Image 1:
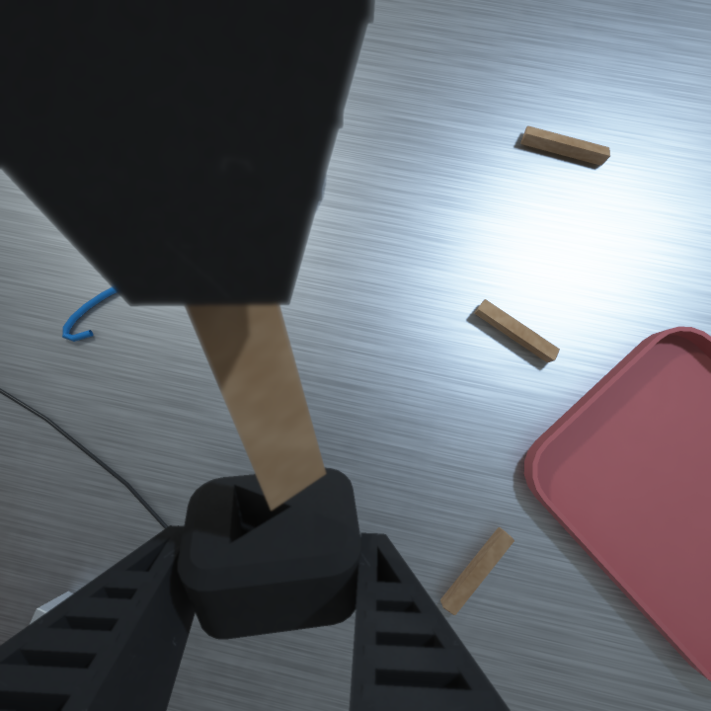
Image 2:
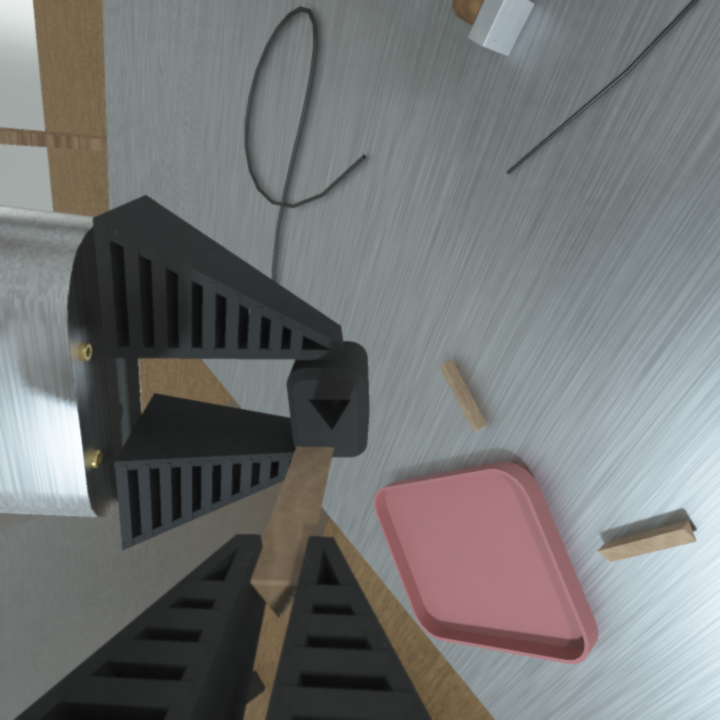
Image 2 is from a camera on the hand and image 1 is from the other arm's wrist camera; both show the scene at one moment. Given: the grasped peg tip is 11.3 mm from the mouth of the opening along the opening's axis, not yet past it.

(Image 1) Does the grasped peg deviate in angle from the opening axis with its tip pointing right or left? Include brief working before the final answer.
Tip at (290, 482)
30 mm back along its center line: (239, 337)
If it were straight, that would be at (273, 333)
The difference has a component of 34.5 px left
At about 8.02 px/mm, that's 34.5 / 8.02 = 4.3 mm
Its back end leans asin(4.3 / 30) = 8° that way, so its tip points right
Answer: right

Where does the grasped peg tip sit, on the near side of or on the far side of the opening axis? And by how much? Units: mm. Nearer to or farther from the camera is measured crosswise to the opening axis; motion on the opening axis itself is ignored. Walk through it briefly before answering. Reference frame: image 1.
Image 1: tip at (290, 482), opening at (251, 510)
Image 2: tip at (316, 455), opening at (330, 410)
Let g be the gap along the axis, d the offset away from image 1's camera, and s the offset to the right in image 1
s ≈ 7.3 mm
In image 1 it looks 2.7 mm out along the axis: 0.59 g + 0.81 d - 0.05 s = 2.7
In image 2 it looks 13.2 mm out along the axis: 0.55 g - 0.31 d + 0.78 s = 13.2
Solving: g = 11.2 mm, d = -4.4 mm
Answer: near side, 4.4 mm

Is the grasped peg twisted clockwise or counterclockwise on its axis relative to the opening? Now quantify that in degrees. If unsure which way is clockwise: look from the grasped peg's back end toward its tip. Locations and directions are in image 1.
clockwise, 1 degree
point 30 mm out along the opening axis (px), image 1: (226, 388)
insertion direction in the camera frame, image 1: [-0.01, 0.79, 0.61]
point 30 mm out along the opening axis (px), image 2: (316, 478)
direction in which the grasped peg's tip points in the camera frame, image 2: [0.05, -0.31, 0.95]
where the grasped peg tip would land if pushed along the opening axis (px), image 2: (321, 432)
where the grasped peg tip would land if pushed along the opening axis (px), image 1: (295, 521)

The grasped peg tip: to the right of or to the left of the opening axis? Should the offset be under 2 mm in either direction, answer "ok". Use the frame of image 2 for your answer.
ok

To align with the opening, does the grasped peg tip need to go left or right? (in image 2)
right

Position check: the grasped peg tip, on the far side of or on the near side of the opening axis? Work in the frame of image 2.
far side

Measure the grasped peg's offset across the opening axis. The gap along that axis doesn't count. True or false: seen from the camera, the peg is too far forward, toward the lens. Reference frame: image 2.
False
